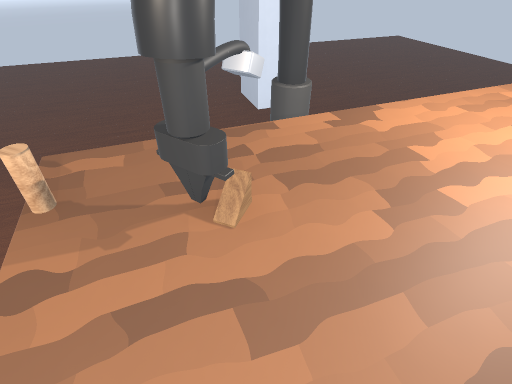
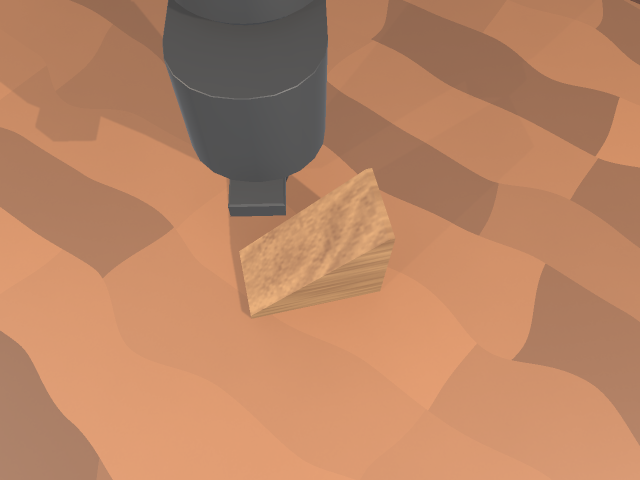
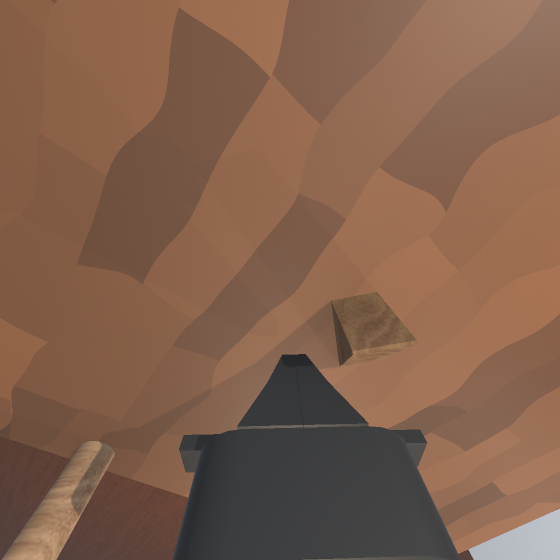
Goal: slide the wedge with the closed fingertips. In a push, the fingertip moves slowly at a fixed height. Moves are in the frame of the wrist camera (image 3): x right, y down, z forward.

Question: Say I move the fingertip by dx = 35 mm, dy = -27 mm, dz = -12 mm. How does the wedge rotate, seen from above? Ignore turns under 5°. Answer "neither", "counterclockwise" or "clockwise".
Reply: clockwise
